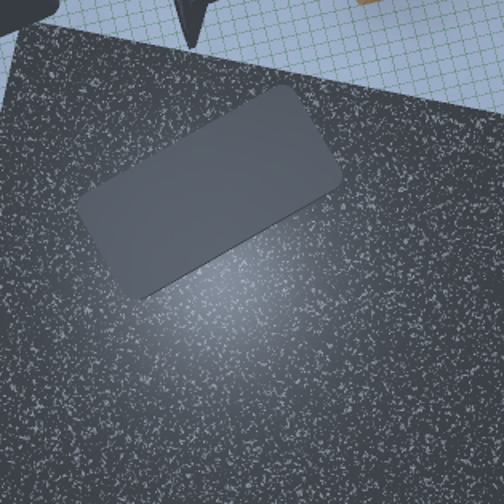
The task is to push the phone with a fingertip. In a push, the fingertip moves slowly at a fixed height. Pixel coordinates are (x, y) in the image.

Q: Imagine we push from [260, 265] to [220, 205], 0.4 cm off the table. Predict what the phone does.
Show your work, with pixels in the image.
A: In the image, it goes mostly up.
The center of mass is at [209, 192].
The push's line passes through the center of mass.
Pushing up, through the center of mass, slides it with almost no turn.
Answer: It slides along with almost no turn.
